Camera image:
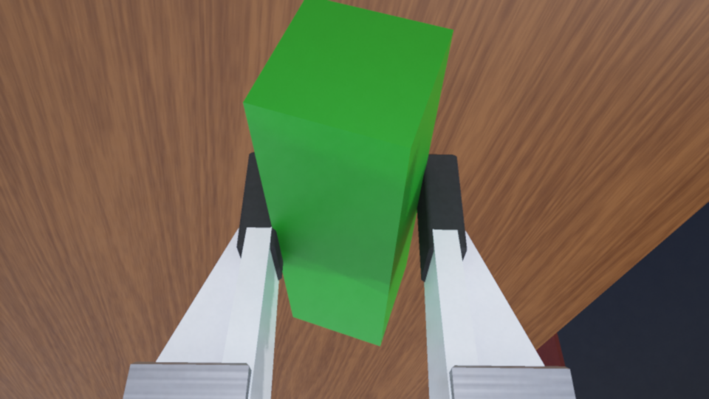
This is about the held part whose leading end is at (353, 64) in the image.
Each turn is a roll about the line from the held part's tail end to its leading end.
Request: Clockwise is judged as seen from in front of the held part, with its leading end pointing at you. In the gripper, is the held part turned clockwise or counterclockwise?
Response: Clockwise

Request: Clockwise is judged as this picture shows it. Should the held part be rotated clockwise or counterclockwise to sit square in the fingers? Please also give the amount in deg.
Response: 18.4 deg counterclockwise

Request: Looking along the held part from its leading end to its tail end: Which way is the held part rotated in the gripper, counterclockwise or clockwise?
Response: Clockwise
